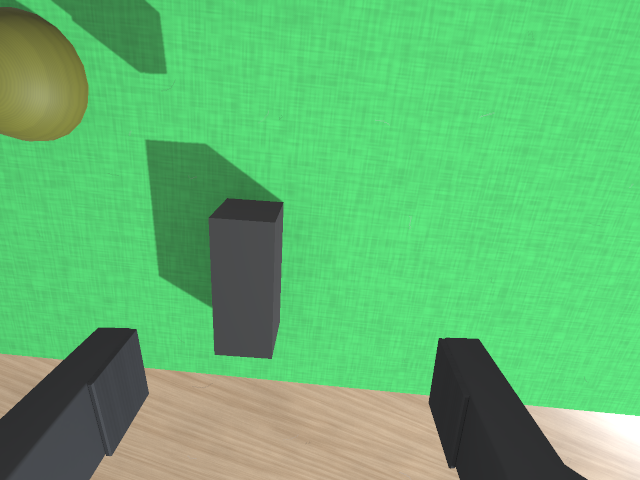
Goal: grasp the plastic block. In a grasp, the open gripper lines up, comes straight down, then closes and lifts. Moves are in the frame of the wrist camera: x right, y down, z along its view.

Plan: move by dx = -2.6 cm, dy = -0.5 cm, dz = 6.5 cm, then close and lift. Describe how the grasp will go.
The fingers miss it, and close on air.

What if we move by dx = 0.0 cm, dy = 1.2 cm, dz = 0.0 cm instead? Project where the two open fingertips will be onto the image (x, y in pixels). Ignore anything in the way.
[143, 405] and [433, 414]

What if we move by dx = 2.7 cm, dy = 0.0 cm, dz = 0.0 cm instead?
[242, 362] and [532, 371]

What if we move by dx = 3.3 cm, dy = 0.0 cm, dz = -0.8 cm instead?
[257, 371] and [570, 381]
